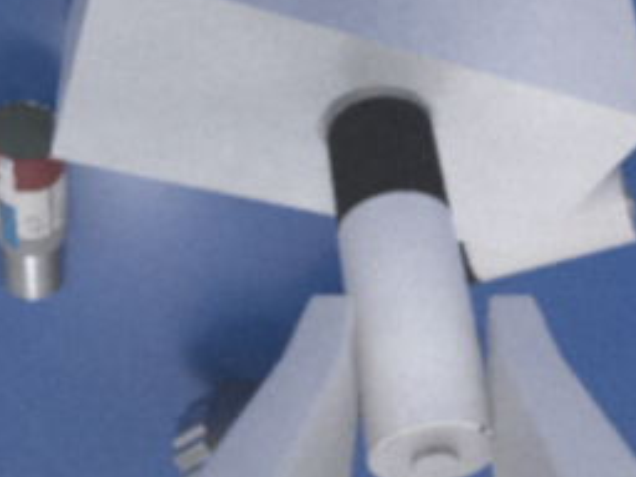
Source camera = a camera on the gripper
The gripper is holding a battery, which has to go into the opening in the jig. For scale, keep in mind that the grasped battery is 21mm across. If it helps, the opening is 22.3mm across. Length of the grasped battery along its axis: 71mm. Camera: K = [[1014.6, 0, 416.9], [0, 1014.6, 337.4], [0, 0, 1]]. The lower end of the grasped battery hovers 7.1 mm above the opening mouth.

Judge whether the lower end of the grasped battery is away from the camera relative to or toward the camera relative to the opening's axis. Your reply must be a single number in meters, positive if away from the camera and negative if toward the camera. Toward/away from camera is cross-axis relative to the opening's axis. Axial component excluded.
-0.0065
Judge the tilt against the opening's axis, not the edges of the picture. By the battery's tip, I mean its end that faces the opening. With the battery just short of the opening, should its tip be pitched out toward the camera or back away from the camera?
Out toward the camera
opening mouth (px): (378, 127)
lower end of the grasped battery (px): (379, 134)
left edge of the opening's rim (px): (323, 131)
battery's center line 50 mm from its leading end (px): (416, 350)
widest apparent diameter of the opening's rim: 109 px
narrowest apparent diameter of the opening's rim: 71 px
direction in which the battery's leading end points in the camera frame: [-0.14, -0.83, 0.54]
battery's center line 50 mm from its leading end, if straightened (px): (395, 366)
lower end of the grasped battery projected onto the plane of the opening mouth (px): (377, 106)
